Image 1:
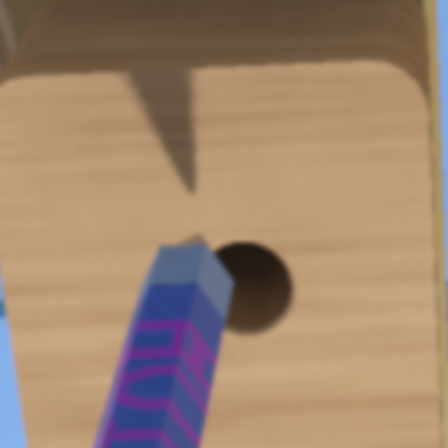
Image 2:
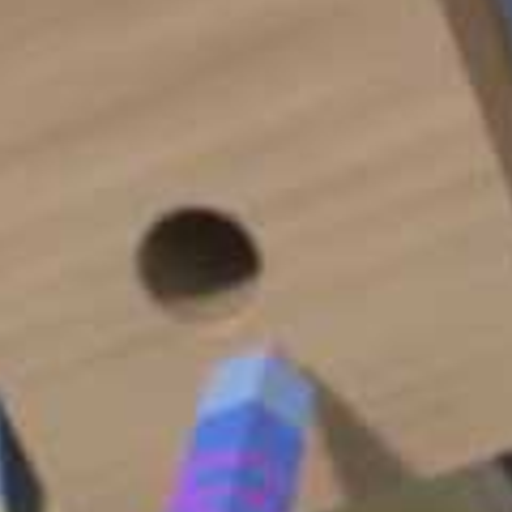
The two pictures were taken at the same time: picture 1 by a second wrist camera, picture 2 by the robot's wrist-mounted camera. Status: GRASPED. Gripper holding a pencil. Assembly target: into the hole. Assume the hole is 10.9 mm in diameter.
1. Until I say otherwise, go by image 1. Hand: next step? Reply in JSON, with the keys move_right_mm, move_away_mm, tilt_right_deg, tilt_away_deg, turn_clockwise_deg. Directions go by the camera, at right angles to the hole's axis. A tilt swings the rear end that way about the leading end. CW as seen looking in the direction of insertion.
{"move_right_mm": 6.3, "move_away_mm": 5.9, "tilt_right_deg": 0, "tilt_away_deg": 0, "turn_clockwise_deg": 0}
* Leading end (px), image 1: [198, 237]
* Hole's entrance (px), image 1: [244, 287]
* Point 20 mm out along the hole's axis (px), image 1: [231, 356]
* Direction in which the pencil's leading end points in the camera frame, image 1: [0.01, -0.54, 0.84]
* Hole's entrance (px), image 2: [200, 270]
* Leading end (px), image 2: [274, 345]
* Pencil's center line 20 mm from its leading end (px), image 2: [252, 432]
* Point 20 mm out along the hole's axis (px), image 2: [173, 351]
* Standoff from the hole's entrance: 3.7 mm
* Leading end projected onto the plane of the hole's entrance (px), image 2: [278, 330]
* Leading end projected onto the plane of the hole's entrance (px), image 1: [201, 226]
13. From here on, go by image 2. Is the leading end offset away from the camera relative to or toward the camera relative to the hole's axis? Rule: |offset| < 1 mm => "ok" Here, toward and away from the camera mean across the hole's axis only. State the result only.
Away
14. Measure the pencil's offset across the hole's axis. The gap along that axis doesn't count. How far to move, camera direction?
3.1 mm toward the camera.
